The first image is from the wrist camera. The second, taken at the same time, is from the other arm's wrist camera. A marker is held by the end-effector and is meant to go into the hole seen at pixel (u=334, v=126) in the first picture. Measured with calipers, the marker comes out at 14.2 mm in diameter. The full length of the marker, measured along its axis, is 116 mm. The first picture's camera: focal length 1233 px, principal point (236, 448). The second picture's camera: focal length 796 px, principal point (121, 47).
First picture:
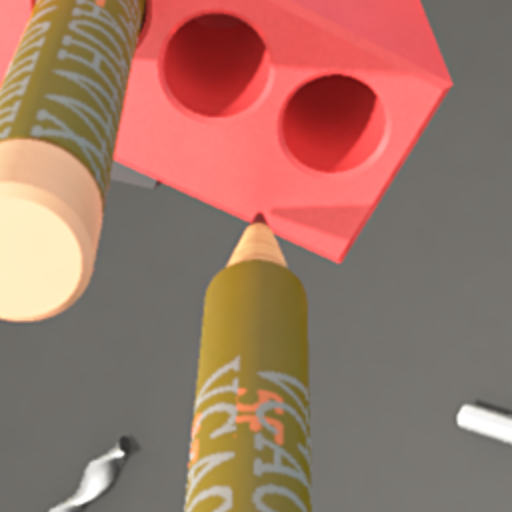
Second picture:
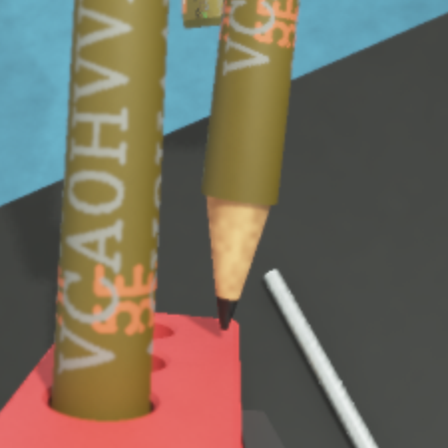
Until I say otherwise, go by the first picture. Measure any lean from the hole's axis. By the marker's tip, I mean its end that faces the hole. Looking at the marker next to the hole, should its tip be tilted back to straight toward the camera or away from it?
Its tip should be tilted back away from the camera.

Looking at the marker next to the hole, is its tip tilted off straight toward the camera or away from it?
Its tip is tilted off toward the camera.

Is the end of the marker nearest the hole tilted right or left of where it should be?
right

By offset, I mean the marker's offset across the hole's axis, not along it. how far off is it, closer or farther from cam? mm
farther, 12.1 mm
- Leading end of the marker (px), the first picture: (259, 215)
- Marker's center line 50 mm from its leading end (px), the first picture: (251, 420)
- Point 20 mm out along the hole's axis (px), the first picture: (343, 183)
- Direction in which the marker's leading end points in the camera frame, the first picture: [0.03, -0.65, 0.76]
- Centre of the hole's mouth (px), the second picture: (134, 326)
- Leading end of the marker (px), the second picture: (223, 329)
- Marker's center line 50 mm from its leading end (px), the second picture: (254, 60)
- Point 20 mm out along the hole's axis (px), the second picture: (139, 220)
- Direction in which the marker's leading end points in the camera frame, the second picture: [-0.12, 0.99, -0.06]
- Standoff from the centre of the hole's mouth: 1.9 mm
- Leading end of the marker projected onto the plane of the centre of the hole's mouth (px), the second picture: (223, 340)
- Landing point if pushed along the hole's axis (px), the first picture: (259, 210)

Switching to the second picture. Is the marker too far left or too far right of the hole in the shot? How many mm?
Right, 16.7 mm

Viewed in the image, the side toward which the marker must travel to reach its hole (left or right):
Left

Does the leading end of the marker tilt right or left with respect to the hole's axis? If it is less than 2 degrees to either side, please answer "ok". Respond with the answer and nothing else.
Left

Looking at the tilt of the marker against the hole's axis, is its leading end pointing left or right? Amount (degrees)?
Left, 4 degrees
